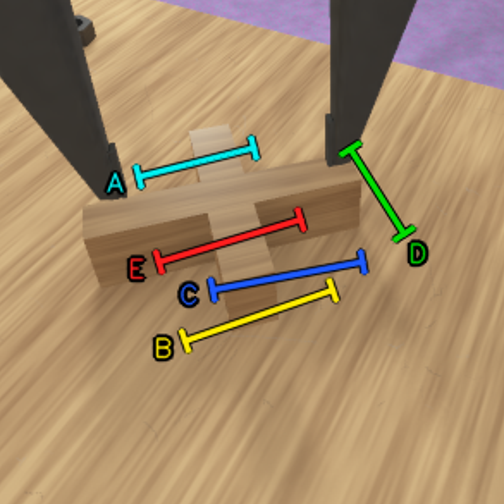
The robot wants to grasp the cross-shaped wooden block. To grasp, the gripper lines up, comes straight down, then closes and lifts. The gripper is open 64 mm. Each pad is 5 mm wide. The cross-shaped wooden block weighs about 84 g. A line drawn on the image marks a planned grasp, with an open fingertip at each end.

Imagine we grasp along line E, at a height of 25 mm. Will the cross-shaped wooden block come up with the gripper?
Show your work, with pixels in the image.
Open fingertips: (158, 262) and (300, 219)
Way in: clear.
The fingers overlap it by 8 mm from their tips.
Width at the pads: 20 mm
Once gripped, the pads press on it about 5° from head-on.
Weight: about 84 g
Center of mass: (229, 217), 22 mm horizontally from the middle of where it's gripped
The pads can hold that.
Answer: Yes
